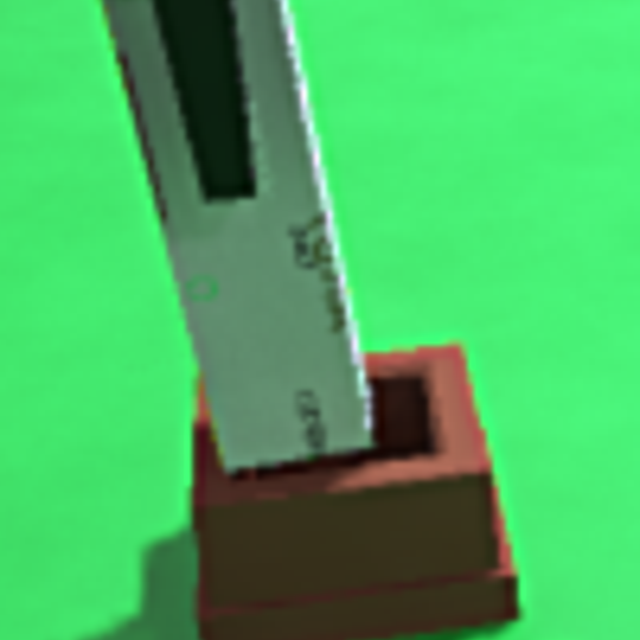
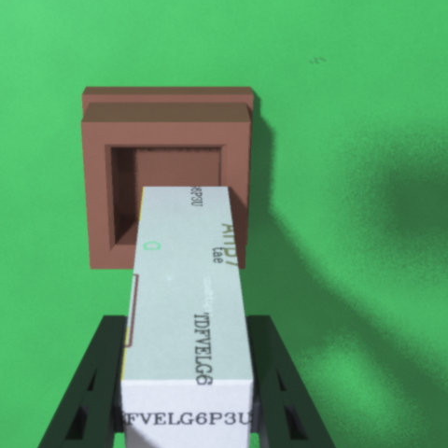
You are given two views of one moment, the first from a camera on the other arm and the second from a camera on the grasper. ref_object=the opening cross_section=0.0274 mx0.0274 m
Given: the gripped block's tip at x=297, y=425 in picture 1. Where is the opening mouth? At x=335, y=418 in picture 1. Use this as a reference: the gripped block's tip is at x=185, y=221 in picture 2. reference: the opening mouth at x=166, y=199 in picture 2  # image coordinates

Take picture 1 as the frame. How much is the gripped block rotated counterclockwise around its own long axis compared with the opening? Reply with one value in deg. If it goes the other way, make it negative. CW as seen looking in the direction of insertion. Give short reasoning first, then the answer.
Across its tip, its midline runs from x=229, y=437 to x=366, y=414
Matched to the opening, that would run from x=229, y=437 to x=366, y=414
So it's rolled about 0°
So: 0

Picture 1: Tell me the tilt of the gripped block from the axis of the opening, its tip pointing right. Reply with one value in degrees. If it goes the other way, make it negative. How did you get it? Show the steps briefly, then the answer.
Tip at x=297, y=425
30 mm back along its center line: x=252, y=231
If it were straight, that would be at x=264, y=229
The difference has a component of 11.7 px left
At about 7.62 px/mm, that's 11.7 / 7.62 = 1.5 mm
Its rear end leans asin(1.5 / 30) = 3° that way, so its tip points right
So: 3

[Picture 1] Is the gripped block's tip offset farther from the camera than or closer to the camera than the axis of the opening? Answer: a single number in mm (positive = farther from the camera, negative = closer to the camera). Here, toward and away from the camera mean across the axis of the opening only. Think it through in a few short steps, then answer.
Picture 1: tip at x=297, y=425, opening at x=335, y=418
Picture 2: tip at x=185, y=221, opening at x=166, y=199
Let g be the gap along the axis, d the offset away from picture 1's camera, and s the offset to the right in picture 1
s ≈ -5.4 mm
In picture 1 it looks -0.4 mm out along the axis: 0.88 g + 0.47 d + 0.01 s = -0.4
In picture 2 it looks 5.0 mm across the axis (right is positive): -0.99 d - 0.11 s = 5.0
Solving: g = 2.0 mm, d = -4.5 mm
So: -4.5
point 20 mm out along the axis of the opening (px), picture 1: x=315, y=292
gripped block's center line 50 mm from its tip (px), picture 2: x=186, y=358
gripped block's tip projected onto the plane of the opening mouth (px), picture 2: x=185, y=218
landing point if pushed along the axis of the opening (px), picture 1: x=300, y=437

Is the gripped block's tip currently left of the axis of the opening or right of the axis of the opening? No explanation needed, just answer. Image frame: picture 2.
right

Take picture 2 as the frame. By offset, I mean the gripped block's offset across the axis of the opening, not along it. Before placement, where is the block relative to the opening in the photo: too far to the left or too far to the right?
It's too far to the right.
